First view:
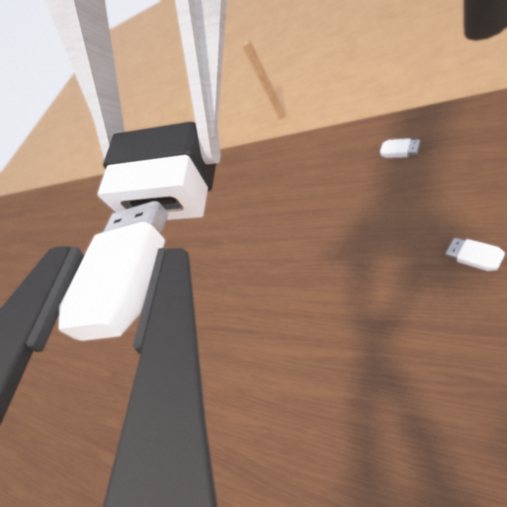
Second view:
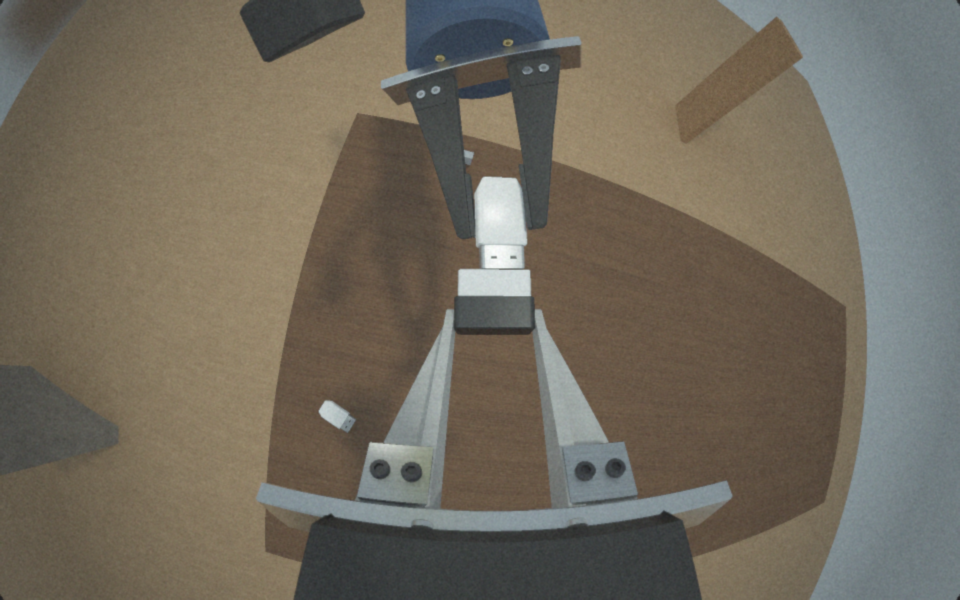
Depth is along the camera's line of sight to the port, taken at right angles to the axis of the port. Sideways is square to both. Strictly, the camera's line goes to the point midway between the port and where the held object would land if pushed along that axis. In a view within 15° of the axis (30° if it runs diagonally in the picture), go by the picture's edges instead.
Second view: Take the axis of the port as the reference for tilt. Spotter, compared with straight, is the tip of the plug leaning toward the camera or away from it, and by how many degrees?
Away from the camera, 12°
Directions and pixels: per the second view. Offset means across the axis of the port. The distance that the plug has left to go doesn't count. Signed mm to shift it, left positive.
4 mm
